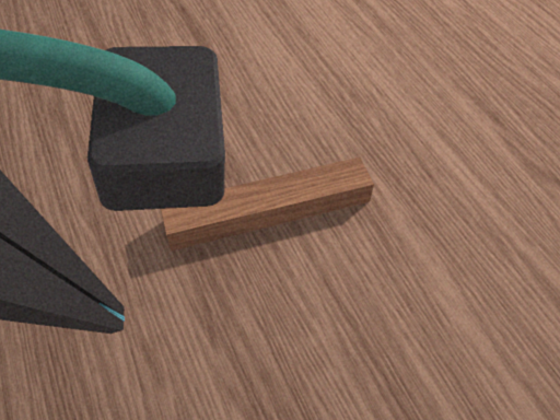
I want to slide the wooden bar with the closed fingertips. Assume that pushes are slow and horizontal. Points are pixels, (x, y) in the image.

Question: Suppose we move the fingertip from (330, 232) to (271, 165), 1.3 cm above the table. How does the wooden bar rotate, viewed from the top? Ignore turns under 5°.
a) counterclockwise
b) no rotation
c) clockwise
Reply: a
